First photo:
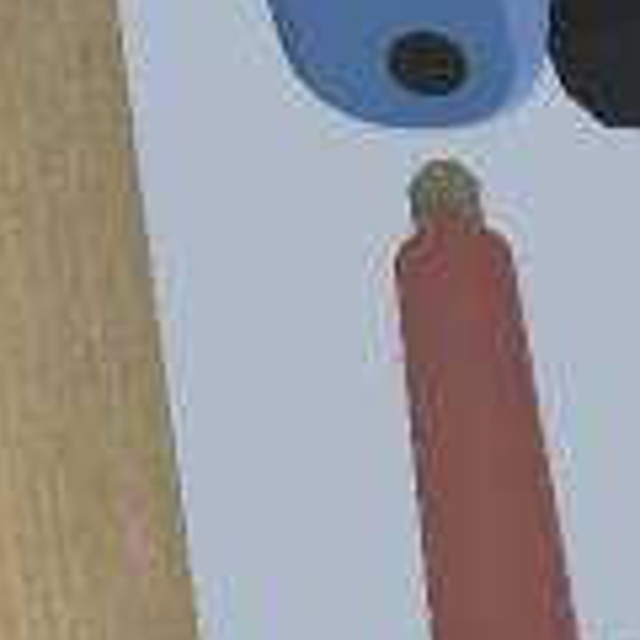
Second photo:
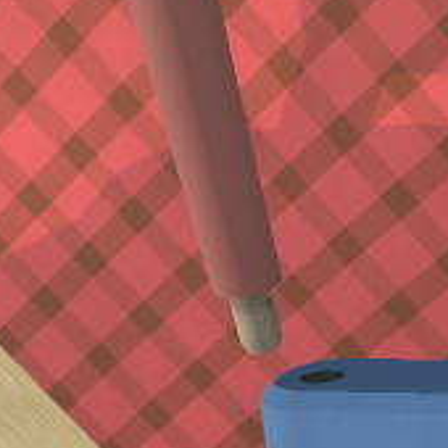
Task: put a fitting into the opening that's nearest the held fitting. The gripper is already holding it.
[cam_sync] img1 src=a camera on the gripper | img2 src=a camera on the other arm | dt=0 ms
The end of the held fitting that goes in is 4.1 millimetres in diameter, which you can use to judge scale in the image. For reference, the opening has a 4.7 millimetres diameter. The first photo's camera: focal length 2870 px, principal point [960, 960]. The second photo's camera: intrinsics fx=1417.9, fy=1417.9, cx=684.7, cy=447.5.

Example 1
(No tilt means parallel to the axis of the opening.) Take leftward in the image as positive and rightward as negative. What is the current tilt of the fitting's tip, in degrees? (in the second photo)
-6°
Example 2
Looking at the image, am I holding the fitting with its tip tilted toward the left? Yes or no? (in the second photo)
No
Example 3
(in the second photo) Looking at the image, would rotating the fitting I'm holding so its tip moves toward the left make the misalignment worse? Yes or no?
No
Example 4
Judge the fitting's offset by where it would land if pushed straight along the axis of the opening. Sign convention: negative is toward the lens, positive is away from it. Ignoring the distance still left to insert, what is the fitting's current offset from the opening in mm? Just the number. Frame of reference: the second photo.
3
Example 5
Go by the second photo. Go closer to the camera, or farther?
Closer.
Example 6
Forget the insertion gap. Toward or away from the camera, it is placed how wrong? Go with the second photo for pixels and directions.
Too far away from the camera
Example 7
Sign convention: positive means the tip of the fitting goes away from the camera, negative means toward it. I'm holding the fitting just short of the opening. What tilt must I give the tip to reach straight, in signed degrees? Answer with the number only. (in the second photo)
-9
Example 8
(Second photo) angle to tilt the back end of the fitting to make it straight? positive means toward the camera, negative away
-9°
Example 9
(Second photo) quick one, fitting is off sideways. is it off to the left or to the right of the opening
to the left
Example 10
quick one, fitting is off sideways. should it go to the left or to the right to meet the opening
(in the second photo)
to the right
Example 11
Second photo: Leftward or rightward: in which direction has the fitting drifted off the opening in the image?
Leftward
